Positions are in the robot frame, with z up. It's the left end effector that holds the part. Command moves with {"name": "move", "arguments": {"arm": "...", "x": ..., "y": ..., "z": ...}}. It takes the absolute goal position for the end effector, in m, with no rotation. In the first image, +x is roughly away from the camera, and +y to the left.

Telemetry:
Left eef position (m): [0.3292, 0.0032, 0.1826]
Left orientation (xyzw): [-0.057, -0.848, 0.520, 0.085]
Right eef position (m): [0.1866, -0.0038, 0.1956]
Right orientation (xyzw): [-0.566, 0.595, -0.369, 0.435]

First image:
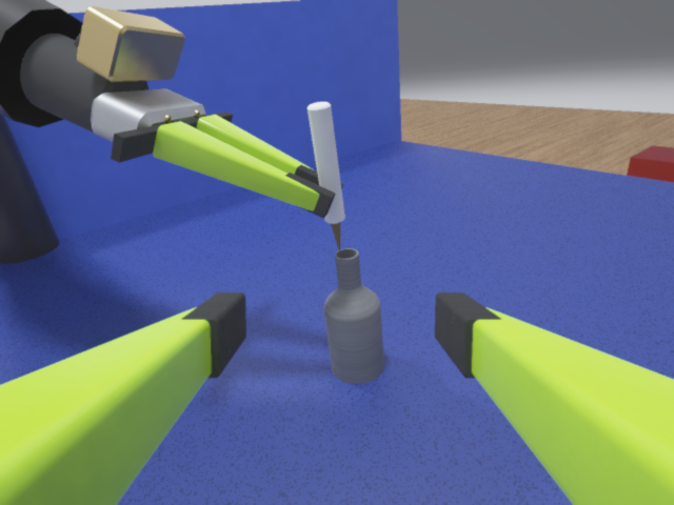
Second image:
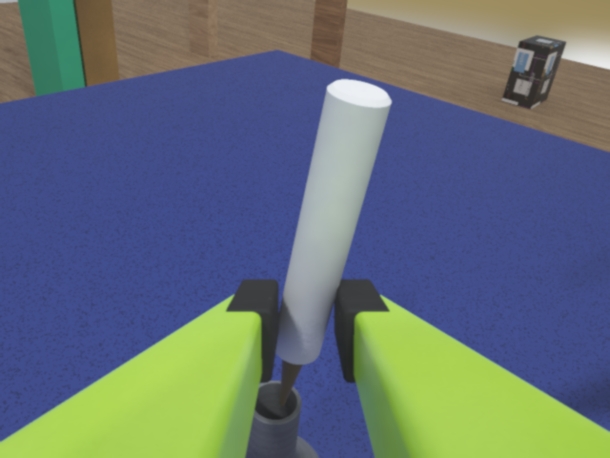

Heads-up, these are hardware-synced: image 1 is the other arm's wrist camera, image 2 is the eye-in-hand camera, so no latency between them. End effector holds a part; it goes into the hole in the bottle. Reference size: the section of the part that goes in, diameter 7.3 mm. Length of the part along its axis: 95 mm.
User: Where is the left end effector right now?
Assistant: [0.3292, 0.0032, 0.1826]
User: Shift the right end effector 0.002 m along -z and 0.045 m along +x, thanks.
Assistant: {"name": "move", "arguments": {"arm": "right", "x": 0.2316, "y": -0.0038, "z": 0.1936}}
